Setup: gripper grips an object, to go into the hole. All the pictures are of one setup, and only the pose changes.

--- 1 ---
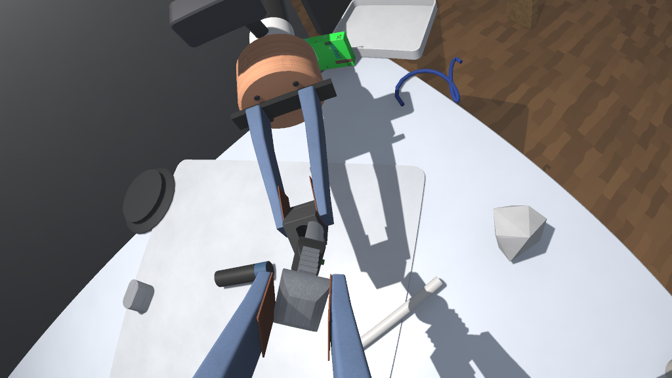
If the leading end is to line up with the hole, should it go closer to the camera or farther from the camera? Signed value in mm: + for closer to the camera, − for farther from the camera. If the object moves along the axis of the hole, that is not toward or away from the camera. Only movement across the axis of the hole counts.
-8.6

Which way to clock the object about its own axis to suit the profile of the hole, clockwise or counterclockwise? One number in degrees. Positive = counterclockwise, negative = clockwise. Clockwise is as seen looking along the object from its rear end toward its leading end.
32

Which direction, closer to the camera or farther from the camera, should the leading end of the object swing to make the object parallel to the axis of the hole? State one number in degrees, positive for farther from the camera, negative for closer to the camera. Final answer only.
0

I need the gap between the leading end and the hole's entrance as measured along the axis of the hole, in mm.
10.1

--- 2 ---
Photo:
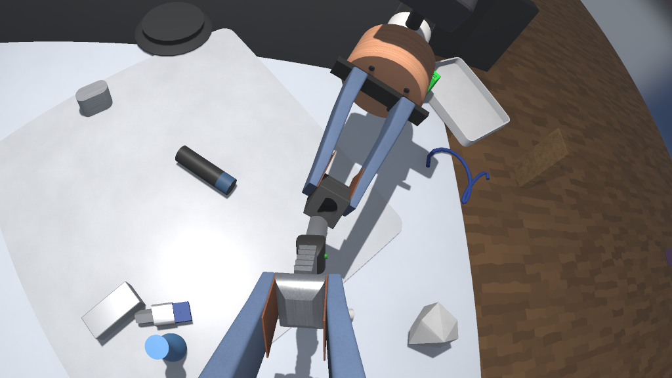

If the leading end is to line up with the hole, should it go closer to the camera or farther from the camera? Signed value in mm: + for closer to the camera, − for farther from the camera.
4.8

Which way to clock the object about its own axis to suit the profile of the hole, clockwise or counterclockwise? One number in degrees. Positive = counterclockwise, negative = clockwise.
-30

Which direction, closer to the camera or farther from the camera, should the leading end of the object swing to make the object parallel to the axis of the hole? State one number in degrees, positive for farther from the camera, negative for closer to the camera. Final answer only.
2

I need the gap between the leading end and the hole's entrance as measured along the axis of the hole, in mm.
18.1

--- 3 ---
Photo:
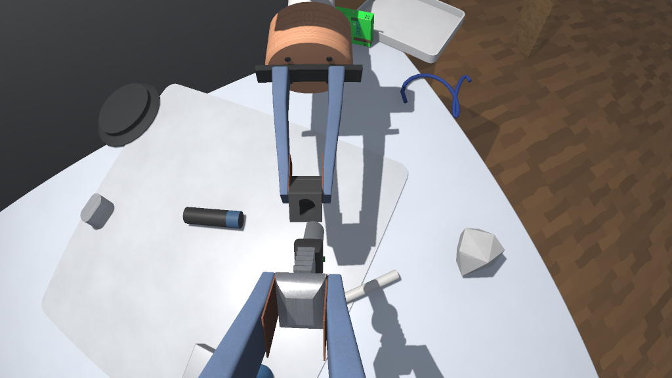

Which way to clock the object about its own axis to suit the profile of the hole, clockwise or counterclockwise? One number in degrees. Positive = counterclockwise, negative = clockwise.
0

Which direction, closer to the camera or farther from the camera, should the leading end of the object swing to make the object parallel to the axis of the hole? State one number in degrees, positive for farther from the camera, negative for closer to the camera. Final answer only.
-7

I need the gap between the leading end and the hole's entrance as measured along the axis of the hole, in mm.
29.4

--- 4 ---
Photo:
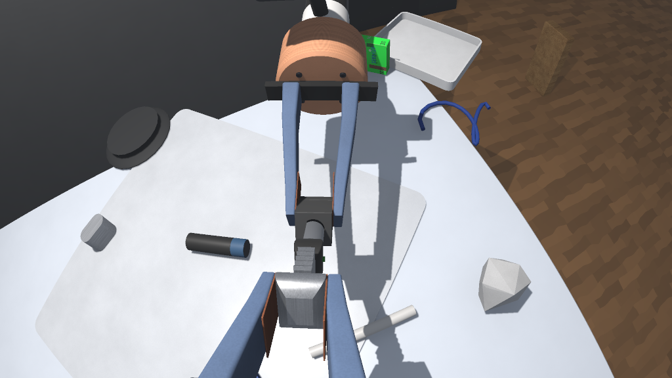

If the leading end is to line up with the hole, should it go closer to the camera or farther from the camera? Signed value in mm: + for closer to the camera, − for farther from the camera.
0.0

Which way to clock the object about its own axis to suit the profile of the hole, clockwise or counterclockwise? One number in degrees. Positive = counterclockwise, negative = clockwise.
0

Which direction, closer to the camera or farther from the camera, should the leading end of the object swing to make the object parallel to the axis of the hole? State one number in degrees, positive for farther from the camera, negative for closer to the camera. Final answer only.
0

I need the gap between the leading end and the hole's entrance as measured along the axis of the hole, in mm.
1.9

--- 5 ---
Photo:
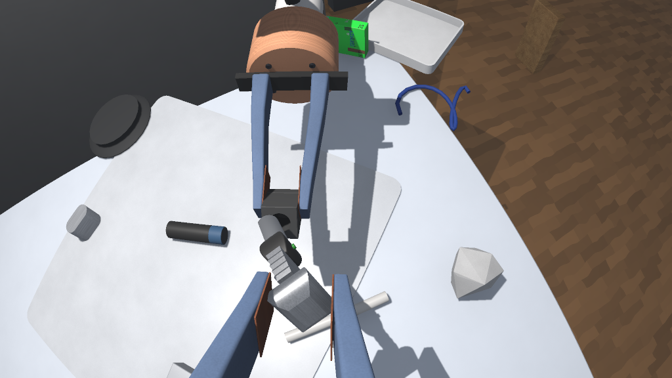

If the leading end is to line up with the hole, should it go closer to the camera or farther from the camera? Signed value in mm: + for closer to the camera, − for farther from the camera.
-3.0

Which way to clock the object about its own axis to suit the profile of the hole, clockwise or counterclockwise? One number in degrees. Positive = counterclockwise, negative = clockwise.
-31

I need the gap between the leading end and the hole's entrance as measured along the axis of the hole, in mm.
11.6

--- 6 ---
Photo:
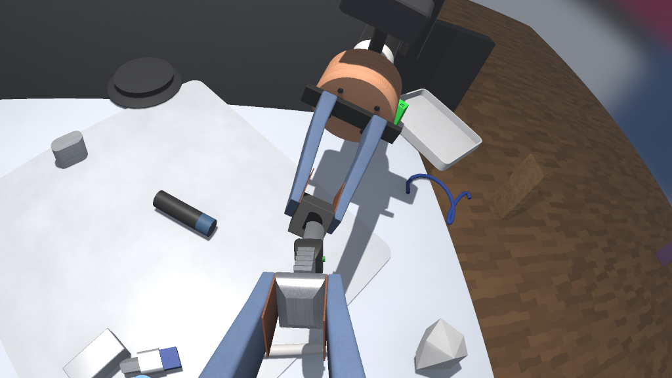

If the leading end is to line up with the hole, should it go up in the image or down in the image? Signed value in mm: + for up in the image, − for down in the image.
3.5

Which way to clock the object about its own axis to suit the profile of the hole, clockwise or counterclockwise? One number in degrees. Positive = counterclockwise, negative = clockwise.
-25

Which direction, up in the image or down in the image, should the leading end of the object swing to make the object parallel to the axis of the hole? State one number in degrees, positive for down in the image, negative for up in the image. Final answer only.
9

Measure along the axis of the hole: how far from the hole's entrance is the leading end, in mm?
Hard to tell when looking along the axis: roughly 3 to 26 mm. A look from the side would settle it.

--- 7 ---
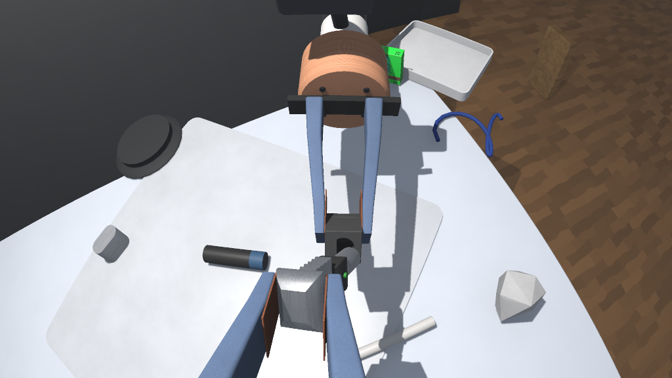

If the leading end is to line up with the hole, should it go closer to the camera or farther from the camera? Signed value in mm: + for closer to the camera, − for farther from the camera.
4.3

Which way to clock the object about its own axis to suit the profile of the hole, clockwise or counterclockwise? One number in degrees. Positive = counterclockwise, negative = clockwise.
-5

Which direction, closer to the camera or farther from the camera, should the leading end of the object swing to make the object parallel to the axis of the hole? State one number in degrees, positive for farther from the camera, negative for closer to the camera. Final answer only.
-14

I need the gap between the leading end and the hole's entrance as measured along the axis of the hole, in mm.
5.1

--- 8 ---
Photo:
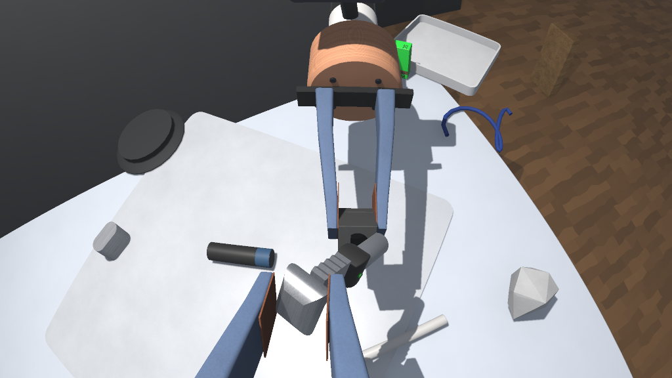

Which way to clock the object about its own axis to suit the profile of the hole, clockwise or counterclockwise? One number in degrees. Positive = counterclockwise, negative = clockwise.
20

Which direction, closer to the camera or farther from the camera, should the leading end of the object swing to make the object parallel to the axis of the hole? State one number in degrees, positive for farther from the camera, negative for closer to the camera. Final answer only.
-9

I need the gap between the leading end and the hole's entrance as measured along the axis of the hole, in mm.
2.8
